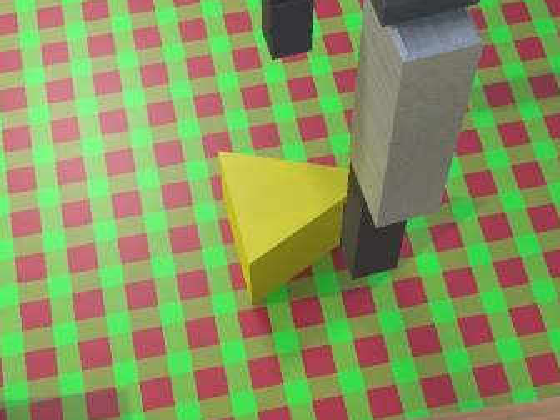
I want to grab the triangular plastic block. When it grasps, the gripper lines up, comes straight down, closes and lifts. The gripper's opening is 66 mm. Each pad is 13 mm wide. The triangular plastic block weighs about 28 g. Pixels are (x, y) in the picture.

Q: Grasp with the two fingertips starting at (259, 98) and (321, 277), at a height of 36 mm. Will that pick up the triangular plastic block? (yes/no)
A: no
